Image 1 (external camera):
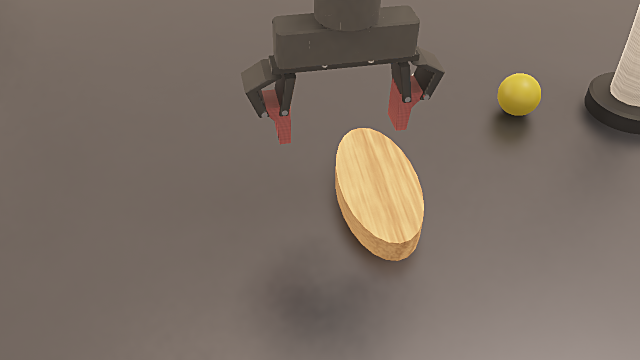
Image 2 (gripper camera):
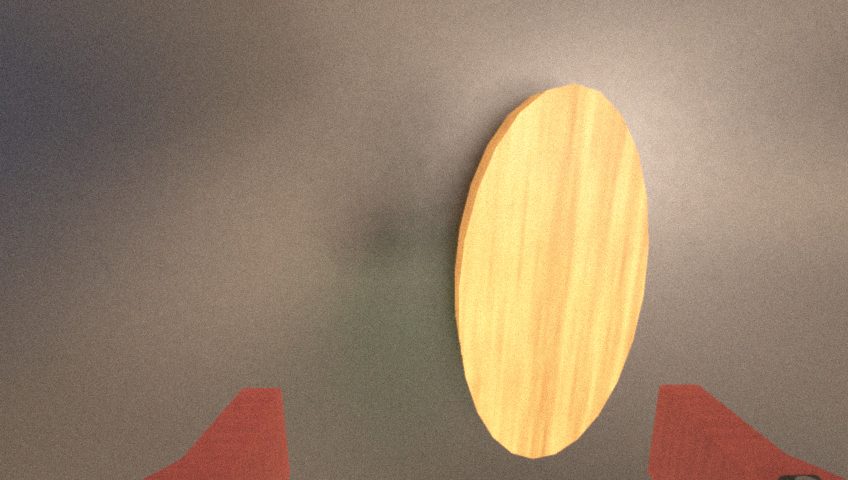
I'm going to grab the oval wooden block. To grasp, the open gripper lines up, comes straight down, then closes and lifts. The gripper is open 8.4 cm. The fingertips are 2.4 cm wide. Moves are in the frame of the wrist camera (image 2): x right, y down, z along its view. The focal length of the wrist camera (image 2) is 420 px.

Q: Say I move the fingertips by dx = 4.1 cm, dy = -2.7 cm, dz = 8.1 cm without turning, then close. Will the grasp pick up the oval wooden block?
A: Yes

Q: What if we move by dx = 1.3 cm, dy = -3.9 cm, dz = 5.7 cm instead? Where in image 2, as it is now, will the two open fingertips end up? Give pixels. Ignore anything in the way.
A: [373, 253] and [604, 251]

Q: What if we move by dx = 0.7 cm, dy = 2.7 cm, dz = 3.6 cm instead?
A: [346, 465] and [614, 463]

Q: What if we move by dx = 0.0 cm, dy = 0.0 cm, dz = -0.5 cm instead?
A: [278, 443] and [665, 440]

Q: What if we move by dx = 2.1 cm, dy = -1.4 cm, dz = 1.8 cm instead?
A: [383, 350] and [694, 347]

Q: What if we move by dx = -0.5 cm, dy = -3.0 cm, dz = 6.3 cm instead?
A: [327, 278] and [549, 276]

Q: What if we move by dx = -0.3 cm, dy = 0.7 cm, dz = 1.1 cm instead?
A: [288, 438] and [617, 436]

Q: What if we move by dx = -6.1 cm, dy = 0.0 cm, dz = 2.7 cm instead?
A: [107, 390] and [394, 388]
